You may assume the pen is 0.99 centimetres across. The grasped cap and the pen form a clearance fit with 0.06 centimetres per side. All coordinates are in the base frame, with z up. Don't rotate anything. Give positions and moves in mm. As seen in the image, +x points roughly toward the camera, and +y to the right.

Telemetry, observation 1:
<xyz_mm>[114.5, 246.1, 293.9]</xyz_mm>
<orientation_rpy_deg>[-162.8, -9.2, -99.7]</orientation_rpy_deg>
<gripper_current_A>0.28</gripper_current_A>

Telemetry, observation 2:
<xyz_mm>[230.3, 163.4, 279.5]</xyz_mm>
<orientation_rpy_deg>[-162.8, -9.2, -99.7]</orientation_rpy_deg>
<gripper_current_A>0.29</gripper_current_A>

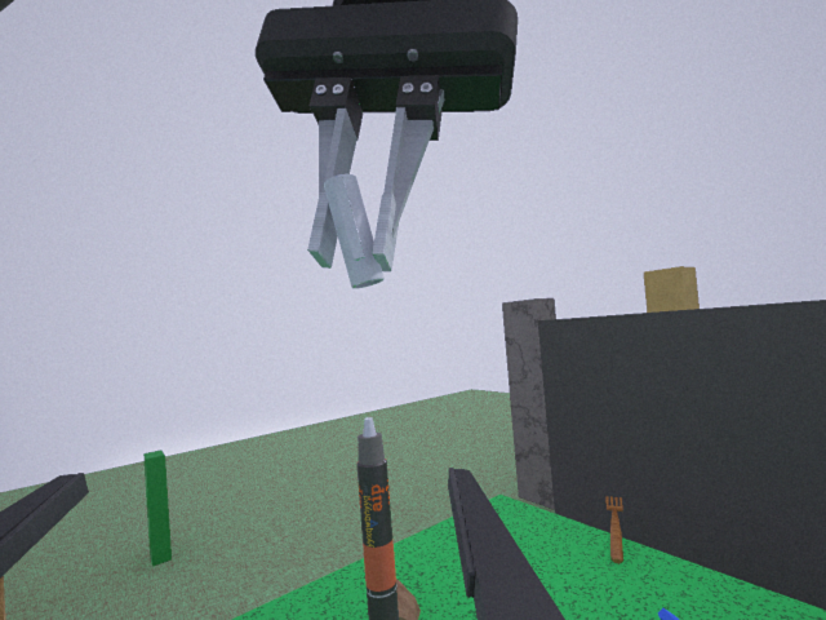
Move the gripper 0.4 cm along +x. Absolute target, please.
[234.3, 163.4, 279.5]

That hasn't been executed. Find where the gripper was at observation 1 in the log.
[114.5, 246.1, 293.9]
